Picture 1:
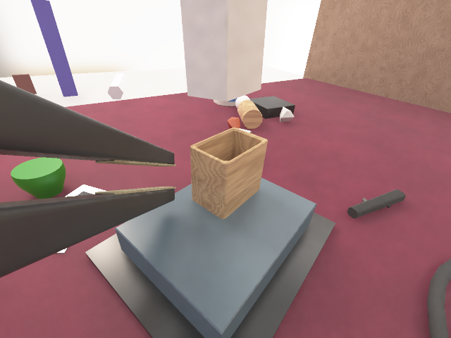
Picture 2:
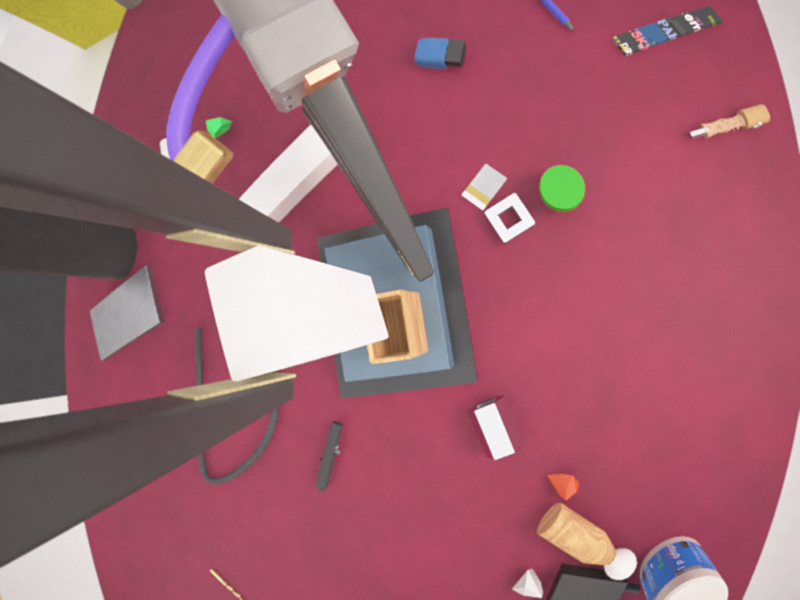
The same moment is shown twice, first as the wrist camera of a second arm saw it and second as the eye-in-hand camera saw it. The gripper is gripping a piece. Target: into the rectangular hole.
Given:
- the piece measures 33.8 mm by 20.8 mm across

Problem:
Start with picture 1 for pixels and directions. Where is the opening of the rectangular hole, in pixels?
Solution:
(230, 142)
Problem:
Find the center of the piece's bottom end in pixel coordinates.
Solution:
(226, 92)
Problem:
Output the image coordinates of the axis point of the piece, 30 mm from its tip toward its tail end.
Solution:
(227, 14)
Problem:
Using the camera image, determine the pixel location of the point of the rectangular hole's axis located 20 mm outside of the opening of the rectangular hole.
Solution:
(233, 108)
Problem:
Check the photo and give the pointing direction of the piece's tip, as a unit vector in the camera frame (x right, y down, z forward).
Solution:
[-0.01, 0.87, 0.49]
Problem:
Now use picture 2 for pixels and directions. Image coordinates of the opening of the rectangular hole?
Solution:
(386, 327)
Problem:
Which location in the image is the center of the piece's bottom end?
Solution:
(360, 312)
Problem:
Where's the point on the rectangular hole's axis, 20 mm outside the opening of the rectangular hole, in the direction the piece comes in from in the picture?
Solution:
(374, 328)
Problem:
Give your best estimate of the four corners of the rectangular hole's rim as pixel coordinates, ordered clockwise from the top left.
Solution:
(364, 300), (399, 294), (409, 354), (373, 359)
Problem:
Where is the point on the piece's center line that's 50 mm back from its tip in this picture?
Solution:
(325, 313)
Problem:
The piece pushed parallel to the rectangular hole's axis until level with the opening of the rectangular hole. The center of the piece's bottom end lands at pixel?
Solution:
(380, 312)
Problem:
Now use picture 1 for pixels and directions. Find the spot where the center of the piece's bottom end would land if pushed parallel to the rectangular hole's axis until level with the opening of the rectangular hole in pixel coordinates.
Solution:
(223, 149)
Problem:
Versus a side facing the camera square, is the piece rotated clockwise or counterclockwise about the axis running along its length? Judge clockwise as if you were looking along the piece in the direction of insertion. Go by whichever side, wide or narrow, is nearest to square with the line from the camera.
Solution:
Clockwise
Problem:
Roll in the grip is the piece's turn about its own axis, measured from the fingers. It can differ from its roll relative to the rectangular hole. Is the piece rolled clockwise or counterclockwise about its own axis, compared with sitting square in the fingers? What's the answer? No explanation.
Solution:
Counterclockwise
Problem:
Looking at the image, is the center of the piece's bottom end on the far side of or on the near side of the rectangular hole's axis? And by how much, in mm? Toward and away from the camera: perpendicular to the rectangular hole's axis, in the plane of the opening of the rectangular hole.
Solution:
Near side, 8.8 mm
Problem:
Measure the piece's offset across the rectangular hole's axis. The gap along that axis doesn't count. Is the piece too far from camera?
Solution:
No
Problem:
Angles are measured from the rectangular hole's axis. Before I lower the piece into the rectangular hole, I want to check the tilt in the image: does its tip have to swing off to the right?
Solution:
No
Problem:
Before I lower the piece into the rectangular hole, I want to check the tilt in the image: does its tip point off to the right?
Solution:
Yes
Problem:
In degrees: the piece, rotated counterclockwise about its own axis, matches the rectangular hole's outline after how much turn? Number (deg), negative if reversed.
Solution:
-8
